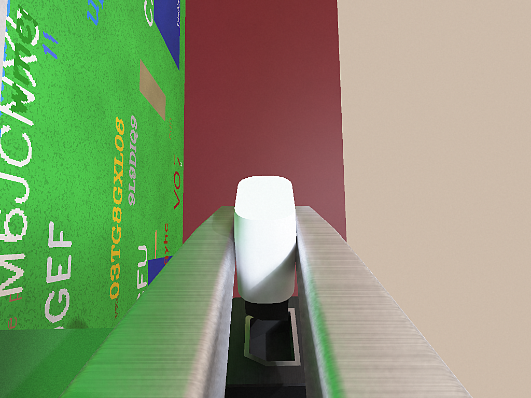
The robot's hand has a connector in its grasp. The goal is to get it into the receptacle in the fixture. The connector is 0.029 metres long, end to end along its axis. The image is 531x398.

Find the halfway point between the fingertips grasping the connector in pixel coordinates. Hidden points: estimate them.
(265, 212)
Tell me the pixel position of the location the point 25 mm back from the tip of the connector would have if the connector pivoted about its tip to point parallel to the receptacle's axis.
(266, 213)
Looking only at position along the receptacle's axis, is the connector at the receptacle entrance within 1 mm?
No
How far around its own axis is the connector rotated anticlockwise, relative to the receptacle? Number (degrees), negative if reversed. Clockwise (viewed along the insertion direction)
-1
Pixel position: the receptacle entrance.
(271, 334)
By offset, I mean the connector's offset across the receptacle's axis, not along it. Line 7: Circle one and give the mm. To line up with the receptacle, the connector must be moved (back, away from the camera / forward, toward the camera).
Forward, toward the camera, 4.6 mm
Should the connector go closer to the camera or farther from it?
Closer
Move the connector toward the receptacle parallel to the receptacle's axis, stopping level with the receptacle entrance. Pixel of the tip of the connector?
(266, 319)
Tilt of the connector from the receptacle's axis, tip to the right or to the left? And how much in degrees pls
0°
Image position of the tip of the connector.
(266, 299)
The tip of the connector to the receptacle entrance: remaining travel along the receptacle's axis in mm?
7.2 mm
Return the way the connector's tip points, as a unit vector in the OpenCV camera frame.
[0.01, 0.87, 0.49]
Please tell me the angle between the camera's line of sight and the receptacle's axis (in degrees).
38°
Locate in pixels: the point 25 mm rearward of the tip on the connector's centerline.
(265, 211)
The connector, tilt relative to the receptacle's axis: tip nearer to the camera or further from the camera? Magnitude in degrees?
Nearer, 1°
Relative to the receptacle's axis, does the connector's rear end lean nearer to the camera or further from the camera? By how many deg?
Further, 1°
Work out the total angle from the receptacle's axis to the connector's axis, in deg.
1°
